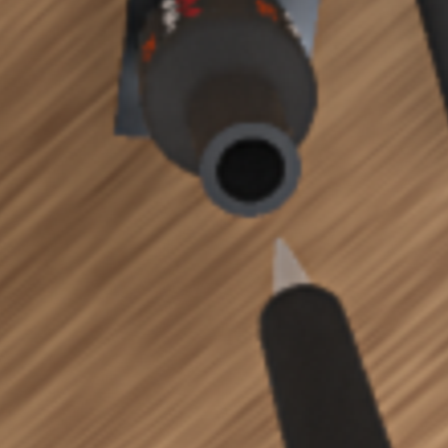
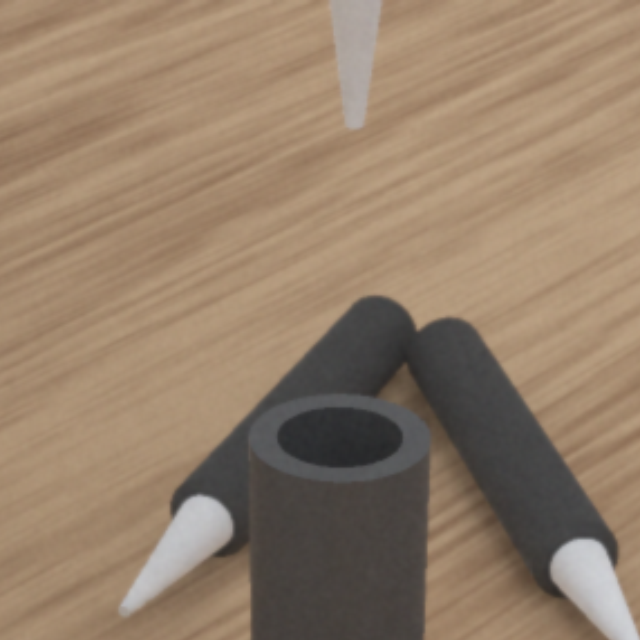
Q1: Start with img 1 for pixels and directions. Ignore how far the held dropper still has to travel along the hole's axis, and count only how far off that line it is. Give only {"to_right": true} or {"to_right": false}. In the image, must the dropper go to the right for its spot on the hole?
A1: {"to_right": false}
